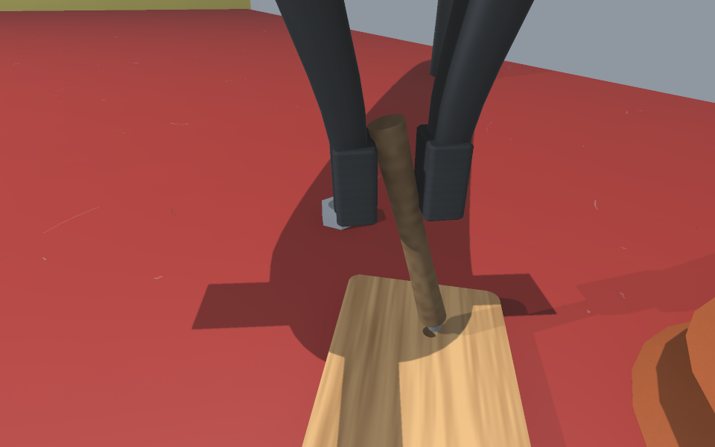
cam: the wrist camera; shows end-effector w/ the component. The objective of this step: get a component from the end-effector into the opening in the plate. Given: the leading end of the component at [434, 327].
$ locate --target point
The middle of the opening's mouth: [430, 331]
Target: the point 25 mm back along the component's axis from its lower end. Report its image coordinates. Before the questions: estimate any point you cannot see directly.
[420, 265]

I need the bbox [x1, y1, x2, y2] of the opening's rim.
[422, 326, 437, 337]

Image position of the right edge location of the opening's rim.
[437, 333]

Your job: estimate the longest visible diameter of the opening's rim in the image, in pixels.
15

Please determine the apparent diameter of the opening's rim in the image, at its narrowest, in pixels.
11

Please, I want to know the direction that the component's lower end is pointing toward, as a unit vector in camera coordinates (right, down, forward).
[0.27, 0.80, 0.54]

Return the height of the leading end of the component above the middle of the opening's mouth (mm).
2

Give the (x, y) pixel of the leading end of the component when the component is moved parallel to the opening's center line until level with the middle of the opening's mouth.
[434, 331]

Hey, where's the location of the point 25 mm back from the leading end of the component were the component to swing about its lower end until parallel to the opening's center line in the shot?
[447, 262]

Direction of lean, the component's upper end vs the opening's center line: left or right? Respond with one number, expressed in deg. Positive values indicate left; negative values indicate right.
16

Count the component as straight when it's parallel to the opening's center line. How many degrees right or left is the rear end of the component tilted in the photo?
16° left.

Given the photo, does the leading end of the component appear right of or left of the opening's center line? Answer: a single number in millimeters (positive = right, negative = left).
1

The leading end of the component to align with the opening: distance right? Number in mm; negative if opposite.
-1

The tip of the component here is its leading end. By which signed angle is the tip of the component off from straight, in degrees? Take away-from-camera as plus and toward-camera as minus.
+6°

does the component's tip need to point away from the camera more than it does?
no

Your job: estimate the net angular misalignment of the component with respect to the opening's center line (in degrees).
17
